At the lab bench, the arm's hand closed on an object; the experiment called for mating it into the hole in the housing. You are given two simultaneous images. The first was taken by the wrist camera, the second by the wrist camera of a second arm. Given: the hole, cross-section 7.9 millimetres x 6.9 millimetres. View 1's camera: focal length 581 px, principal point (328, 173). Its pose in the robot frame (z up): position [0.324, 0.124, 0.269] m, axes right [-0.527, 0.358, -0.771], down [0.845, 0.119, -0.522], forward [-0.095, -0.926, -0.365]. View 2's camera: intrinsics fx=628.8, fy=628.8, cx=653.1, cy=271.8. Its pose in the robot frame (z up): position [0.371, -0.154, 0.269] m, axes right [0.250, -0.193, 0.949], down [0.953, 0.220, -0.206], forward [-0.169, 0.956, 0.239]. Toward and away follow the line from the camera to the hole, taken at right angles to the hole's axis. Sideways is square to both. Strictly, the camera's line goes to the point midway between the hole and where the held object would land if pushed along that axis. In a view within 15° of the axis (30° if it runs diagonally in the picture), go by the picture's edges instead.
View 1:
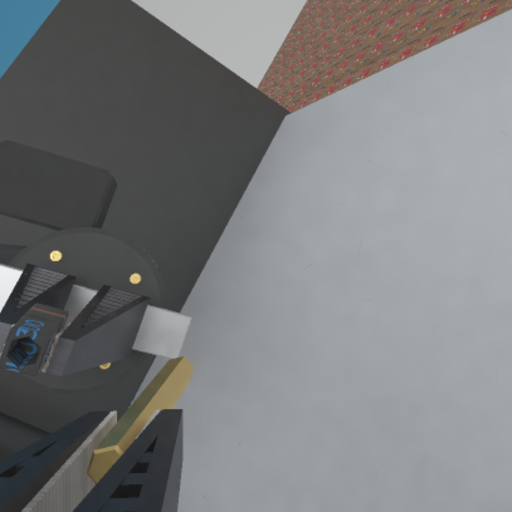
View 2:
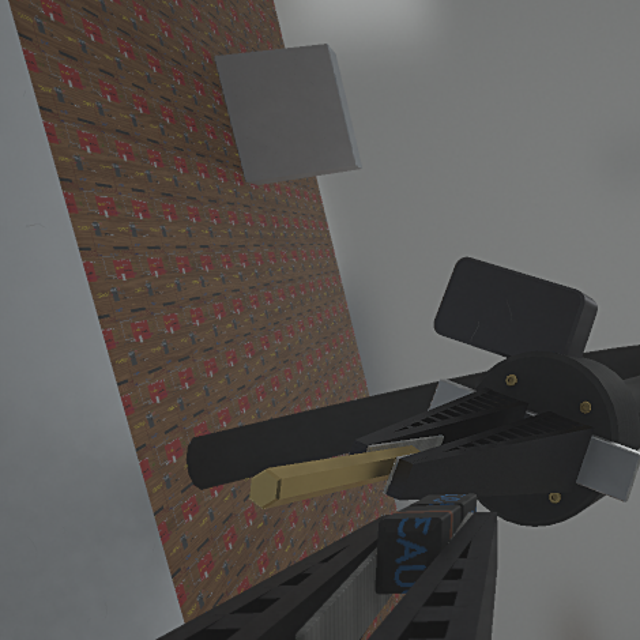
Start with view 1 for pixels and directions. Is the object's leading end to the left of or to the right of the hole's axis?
Right
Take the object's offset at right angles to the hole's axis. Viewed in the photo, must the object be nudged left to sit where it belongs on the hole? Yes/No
Yes
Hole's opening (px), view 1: (23, 351)
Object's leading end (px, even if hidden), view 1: (179, 370)
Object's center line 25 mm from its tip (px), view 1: (152, 407)
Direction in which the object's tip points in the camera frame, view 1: [-0.03, 0.03, 1.00]
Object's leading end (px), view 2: (263, 489)
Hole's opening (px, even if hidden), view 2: (450, 523)
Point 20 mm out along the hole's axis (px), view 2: (476, 504)
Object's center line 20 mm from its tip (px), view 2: (333, 475)
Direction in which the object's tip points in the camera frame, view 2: [-0.17, -0.18, -0.97]
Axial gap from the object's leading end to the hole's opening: 4 mm
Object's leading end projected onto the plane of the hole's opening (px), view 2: (250, 492)
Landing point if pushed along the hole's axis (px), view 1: (180, 364)
